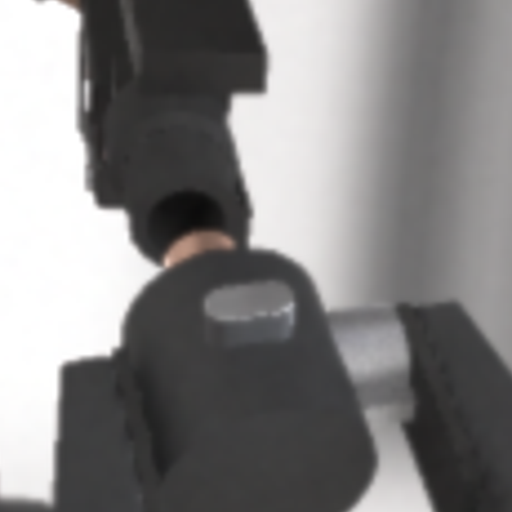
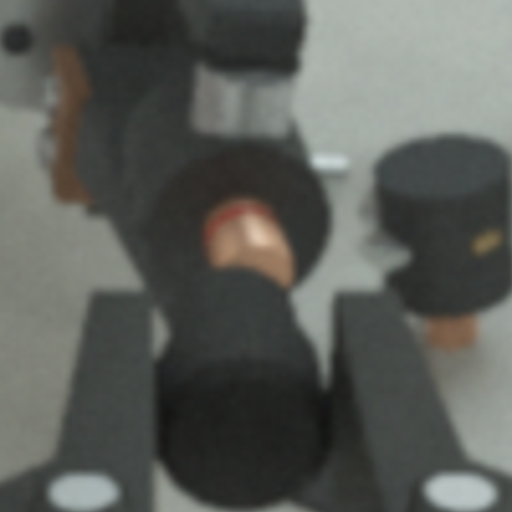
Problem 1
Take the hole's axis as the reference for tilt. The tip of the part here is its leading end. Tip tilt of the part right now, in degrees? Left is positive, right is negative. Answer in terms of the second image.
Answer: -7°
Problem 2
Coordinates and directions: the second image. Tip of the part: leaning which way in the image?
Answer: Right
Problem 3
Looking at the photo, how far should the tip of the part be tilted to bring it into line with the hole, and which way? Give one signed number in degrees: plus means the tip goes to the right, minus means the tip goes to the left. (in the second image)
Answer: -7°
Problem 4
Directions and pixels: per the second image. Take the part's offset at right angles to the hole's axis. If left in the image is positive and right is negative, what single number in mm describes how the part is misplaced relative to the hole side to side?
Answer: -3 mm
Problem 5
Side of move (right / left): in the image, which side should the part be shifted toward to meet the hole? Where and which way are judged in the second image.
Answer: Left
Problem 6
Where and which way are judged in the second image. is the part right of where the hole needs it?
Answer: yes
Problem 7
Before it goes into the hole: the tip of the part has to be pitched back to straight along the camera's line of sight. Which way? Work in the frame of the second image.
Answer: Toward the lens
